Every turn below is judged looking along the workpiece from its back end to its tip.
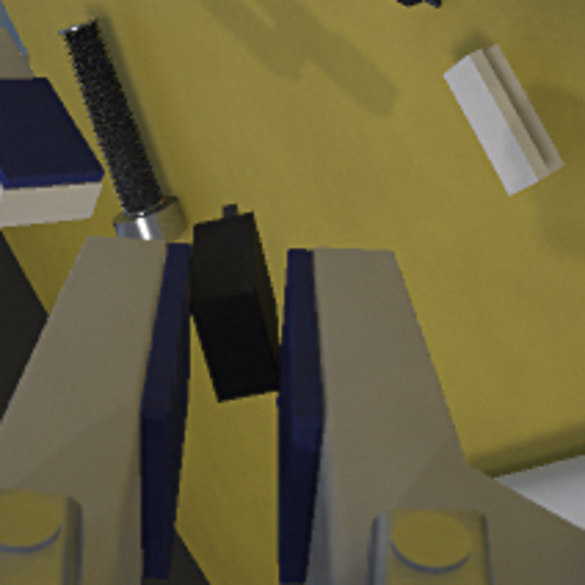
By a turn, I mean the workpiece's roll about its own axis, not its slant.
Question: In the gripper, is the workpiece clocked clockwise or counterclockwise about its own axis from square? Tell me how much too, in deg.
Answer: counterclockwise, 16°
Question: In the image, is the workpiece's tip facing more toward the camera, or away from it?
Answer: away
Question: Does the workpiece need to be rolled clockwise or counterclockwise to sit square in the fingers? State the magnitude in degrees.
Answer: clockwise, 16°
